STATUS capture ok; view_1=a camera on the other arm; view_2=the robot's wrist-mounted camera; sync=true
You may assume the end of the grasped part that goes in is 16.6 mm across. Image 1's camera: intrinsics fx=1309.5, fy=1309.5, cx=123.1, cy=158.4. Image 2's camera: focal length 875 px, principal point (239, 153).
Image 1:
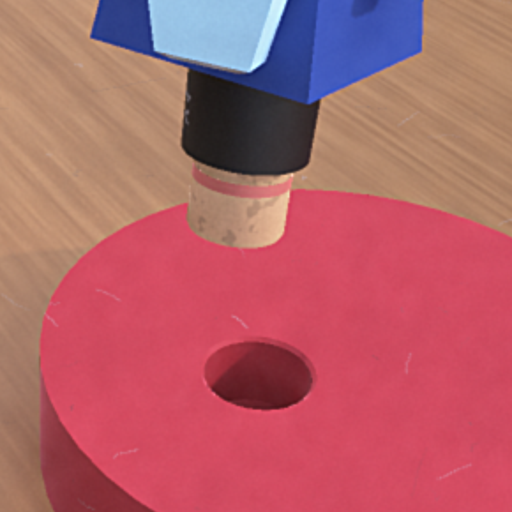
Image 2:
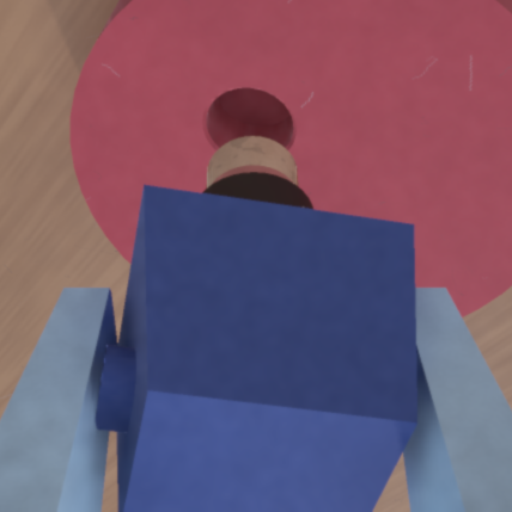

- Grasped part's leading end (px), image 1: (234, 227)
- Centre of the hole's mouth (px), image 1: (258, 371)
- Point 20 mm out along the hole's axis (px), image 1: (268, 276)
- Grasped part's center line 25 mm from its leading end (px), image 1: (254, 87)
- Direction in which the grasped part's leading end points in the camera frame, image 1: [-0.09, 0.92, 0.37]
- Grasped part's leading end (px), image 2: (252, 170)
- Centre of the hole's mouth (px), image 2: (249, 127)
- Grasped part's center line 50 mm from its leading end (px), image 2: (256, 390)
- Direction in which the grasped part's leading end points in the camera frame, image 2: [0.00, -0.60, 0.80]
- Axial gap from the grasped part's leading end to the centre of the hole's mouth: 25.1 mm
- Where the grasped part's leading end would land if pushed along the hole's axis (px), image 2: (268, 97)
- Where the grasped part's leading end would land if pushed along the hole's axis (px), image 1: (224, 346)
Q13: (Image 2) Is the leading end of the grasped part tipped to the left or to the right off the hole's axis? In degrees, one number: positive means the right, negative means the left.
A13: -8
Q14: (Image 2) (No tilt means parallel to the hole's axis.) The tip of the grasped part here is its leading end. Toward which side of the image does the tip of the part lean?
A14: Left
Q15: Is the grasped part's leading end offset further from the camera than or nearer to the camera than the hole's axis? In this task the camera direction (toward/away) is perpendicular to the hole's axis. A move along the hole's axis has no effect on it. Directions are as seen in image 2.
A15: Nearer
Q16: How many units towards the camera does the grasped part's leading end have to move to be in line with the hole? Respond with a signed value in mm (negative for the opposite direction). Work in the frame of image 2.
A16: -8.5
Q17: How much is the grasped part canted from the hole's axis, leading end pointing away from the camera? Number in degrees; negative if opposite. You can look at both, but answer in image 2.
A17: 1
